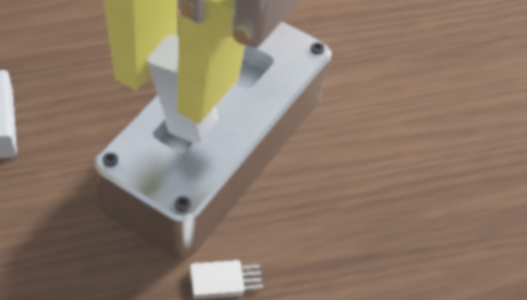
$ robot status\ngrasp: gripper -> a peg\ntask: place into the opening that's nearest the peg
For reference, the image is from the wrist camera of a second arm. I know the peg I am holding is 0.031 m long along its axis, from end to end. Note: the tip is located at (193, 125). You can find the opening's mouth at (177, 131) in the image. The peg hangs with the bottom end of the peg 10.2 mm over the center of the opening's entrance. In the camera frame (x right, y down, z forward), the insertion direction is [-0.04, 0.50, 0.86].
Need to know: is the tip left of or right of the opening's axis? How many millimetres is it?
Right, 5.0 mm

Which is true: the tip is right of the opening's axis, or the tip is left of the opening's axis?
Right

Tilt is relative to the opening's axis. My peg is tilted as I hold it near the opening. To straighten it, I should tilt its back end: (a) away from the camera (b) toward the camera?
b

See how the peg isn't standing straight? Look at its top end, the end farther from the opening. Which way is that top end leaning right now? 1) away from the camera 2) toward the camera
1

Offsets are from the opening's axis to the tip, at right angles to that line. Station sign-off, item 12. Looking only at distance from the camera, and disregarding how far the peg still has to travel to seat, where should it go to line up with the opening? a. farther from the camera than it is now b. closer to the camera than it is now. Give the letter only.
a

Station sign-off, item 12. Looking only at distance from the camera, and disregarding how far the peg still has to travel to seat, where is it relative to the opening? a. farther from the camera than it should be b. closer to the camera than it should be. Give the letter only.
b

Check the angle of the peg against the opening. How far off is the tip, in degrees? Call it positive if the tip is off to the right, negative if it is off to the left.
+12°

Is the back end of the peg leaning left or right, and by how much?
Left, 12°

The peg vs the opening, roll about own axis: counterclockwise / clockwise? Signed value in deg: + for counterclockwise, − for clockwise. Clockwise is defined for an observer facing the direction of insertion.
1
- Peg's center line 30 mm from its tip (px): (174, 55)
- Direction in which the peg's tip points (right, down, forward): [0.17, 0.53, 0.83]
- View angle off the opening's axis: 39°
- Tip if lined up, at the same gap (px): (178, 111)
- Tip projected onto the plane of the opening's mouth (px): (192, 144)
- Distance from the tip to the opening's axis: 7.3 mm
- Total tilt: 12°
